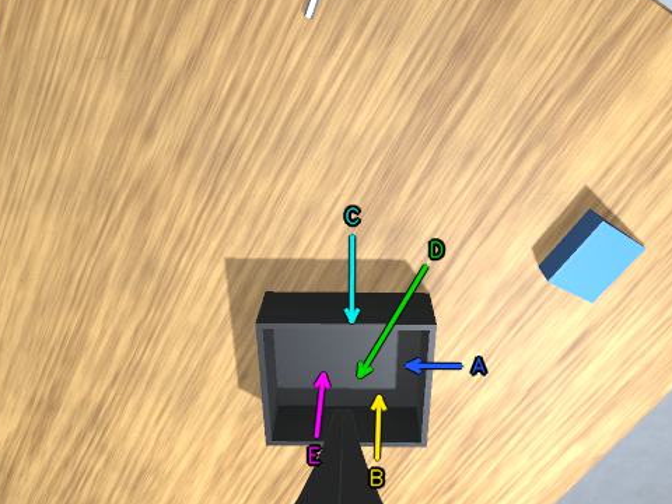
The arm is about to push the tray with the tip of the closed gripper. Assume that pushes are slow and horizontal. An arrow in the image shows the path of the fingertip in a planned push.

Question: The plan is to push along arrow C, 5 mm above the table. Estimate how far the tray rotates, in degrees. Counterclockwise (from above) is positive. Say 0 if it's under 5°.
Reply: 0
